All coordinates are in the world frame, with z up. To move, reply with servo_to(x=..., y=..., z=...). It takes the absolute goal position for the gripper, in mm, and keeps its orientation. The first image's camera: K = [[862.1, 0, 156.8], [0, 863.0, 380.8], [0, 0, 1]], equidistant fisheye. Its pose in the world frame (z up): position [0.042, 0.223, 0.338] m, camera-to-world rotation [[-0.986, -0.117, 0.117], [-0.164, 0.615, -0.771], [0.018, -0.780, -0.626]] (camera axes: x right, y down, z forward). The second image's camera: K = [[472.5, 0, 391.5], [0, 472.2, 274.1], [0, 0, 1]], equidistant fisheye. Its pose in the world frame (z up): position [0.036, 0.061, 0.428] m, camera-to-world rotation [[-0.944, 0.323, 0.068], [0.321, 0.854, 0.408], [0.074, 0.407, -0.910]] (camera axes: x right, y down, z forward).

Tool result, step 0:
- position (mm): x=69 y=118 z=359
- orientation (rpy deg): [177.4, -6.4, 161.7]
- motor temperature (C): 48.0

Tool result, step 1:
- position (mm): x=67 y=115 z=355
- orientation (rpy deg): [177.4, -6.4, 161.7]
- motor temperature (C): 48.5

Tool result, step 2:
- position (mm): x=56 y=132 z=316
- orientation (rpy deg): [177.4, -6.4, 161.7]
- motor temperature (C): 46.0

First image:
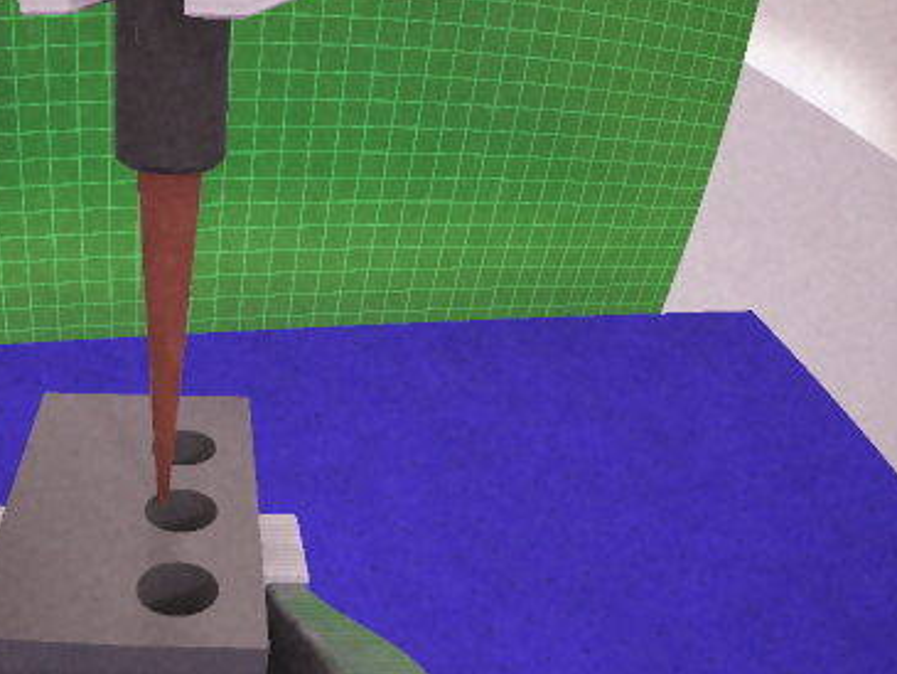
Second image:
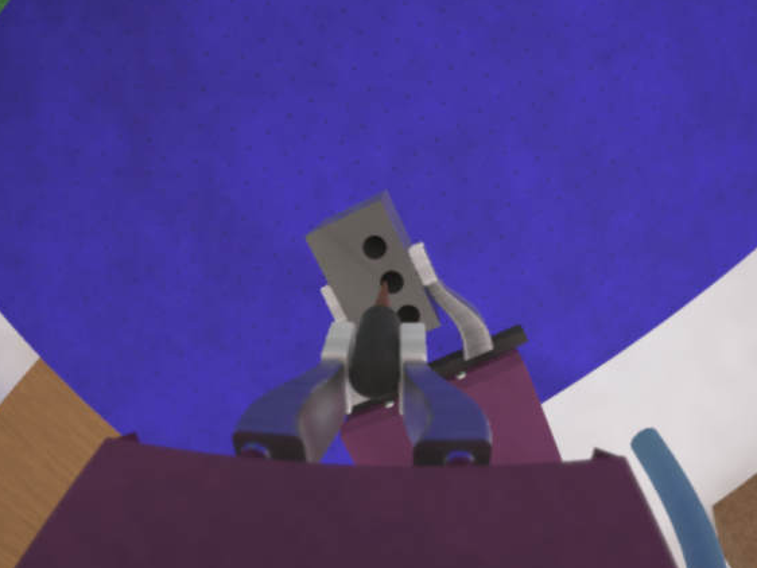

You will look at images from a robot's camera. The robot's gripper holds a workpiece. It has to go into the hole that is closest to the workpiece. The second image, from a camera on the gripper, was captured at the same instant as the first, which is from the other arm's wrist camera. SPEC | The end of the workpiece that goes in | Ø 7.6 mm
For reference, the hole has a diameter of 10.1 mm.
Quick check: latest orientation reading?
[177.4, -6.4, 161.7]

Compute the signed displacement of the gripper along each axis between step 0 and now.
x=-13 y=14 z=-43

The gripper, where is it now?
x=56 y=132 z=316
